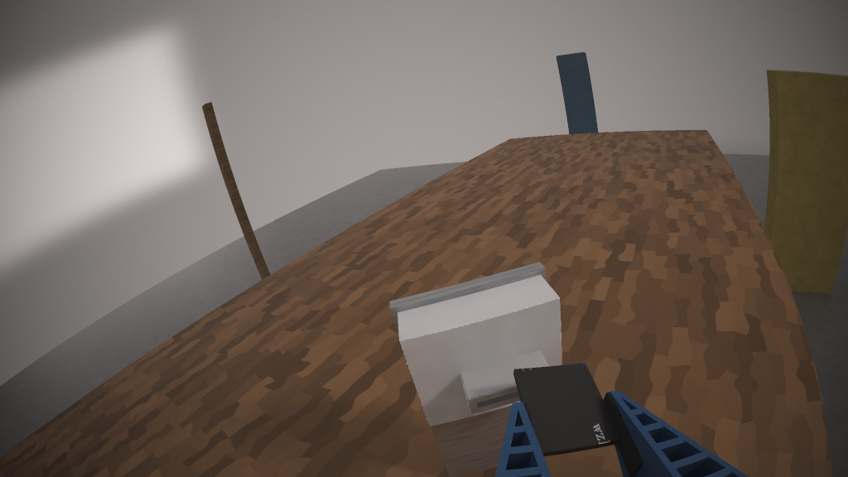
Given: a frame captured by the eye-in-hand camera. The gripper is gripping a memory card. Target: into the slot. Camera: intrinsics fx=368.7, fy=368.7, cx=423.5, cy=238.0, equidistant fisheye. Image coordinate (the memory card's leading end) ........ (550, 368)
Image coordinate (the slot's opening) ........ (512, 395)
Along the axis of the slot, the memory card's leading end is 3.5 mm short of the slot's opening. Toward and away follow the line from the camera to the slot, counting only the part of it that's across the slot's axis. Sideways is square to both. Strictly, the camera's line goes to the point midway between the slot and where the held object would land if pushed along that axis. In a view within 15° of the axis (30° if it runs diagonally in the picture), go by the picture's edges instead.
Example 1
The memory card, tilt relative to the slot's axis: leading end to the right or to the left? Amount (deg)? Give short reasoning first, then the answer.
Leading end at (550, 368)
30 mm back along its center line: (577, 443)
If it were straight, that would be at (589, 437)
The difference has a component of 12.8 px to the left
At about 3.87 px/mm, that's 12.8 / 3.87 = 3.3 mm
Its back end leans asin(3.3 / 30) = 6° that way, so its leading end points to the right
=> right, 6°

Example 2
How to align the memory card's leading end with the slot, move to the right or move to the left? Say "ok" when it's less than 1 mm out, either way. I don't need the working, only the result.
left

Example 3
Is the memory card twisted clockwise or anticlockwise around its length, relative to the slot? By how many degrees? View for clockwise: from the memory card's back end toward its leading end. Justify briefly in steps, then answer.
Across its leading end, its midline runs from (513, 371) to (584, 364)
Matched to the slot, that would run from (513, 376) to (585, 359)
So it's rolled about 12° clockwise
=> clockwise, 12°

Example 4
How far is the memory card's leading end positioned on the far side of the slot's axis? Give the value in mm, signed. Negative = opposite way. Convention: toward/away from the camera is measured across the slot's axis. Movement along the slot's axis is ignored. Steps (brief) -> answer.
Leading end at (550, 368), slot at (512, 395)
Gap along the axis ≈ 3.5 mm
Pushed straight in, it lands at (546, 361)
Its miss has a component of 15.3 px nearer to the camera
Scale that way ≈ 1.98 px/mm
Offset = 15.3 / 1.98 = 7.7 mm
=> -7.7

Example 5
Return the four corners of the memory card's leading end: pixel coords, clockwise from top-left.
(514, 368), (585, 362), (583, 367), (513, 373)

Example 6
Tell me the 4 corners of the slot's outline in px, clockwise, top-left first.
(476, 402), (546, 382), (546, 387), (477, 408)

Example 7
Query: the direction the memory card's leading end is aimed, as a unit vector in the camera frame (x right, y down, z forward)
[0.00, -0.40, 0.92]

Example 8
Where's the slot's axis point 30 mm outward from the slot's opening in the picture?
(540, 465)
